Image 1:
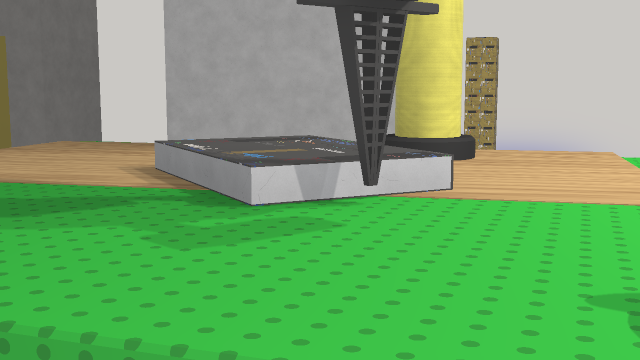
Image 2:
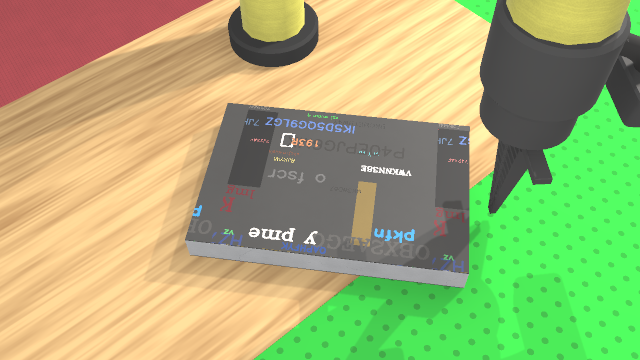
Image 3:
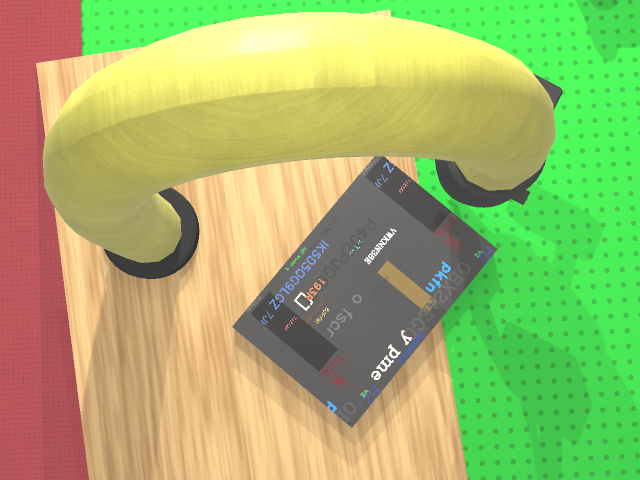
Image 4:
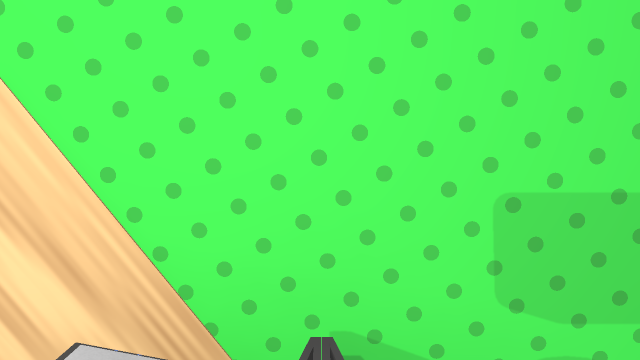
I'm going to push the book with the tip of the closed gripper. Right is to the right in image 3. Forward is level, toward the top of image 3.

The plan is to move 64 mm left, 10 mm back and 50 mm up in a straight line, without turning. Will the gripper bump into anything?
No.
